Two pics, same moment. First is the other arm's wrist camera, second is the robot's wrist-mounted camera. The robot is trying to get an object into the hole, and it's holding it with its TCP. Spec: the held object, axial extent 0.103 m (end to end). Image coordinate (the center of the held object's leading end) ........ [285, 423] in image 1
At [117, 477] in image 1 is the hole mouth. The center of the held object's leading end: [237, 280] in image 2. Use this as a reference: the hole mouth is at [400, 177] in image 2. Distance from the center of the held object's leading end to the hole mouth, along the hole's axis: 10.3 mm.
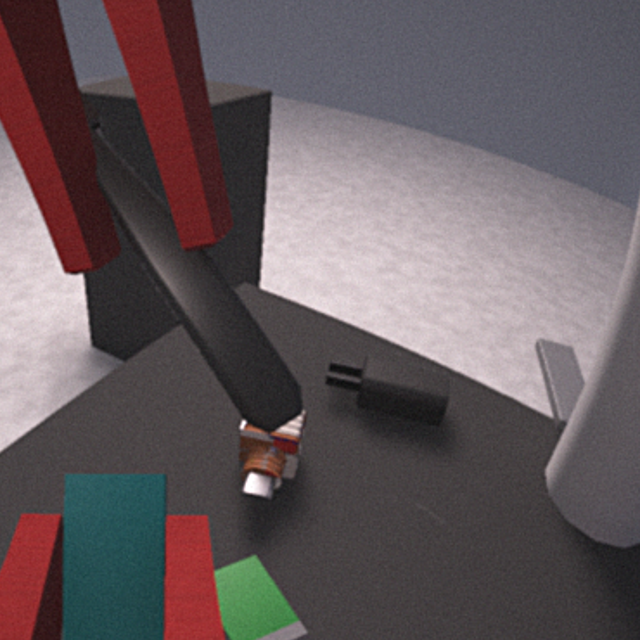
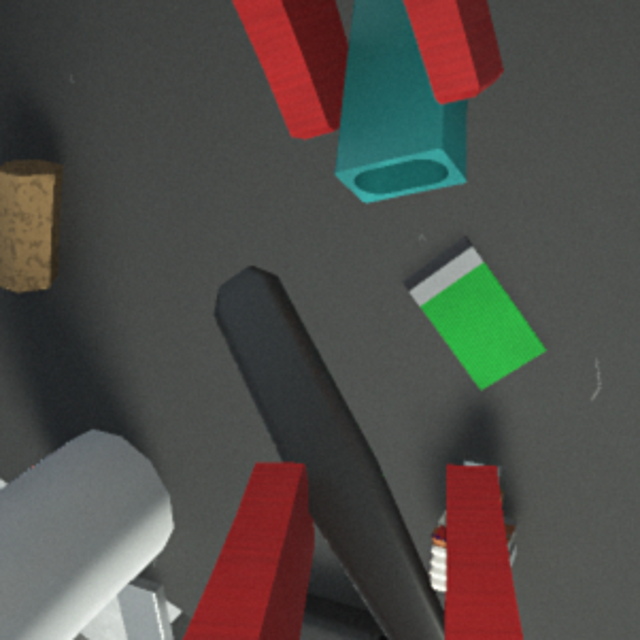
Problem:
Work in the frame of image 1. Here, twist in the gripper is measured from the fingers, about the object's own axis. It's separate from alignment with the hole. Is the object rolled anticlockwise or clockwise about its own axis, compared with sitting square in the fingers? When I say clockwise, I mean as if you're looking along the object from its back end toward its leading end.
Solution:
Anticlockwise
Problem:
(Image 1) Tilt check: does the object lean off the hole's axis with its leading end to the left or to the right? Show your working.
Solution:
Leading end at [285, 423]
50 mm back along its center line: [144, 217]
If it were straight, that would be at [275, 184]
The difference has a component of 132.0 px to the left
At about 5.02 px/mm, that's 132.0 / 5.02 = 26.3 mm
Its back end leans asin(26.3 / 50) = 32° that way, so its leading end points to the right
Answer: Right
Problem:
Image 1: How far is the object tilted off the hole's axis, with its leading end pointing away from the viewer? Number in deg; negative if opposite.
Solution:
-1
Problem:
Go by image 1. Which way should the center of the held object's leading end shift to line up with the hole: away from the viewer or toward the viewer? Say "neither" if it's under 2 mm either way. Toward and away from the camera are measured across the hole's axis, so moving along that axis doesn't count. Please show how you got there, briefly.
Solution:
Image 1: leading end at [285, 423], hole at [117, 477]
Image 2: leading end at [237, 280], hole at [400, 177]
Let g be the gap along the axis, d the offset away from image 1's camera, and s the offset to the right in image 1
s ≈ 29.4 mm
In image 1 it looks 10.2 mm out along the axis: 0.99 g - 0.12 d + 0.02 s = 10.2
In image 2 it looks 17.1 mm out along the axis: 0.85 g + 0.48 d + 0.22 s = 17.1
Solving: g = 10.2 mm, d = 4.1 mm
Answer: Toward
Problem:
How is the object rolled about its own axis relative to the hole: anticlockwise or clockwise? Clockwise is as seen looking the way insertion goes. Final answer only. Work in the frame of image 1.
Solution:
Clockwise
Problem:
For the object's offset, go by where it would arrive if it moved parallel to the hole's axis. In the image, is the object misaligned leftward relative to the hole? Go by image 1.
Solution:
No
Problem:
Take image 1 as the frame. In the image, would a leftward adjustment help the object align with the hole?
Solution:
Yes
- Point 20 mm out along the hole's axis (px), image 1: [120, 365]
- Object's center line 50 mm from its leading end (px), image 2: [377, 552]
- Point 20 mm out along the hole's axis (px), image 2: [394, 303]
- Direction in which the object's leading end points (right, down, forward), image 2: [-0.48, -0.81, 0.34]
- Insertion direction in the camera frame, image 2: [0.03, -0.98, 0.20]
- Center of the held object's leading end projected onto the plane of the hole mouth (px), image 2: [245, 223]
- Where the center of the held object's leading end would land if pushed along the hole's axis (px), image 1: [286, 480]
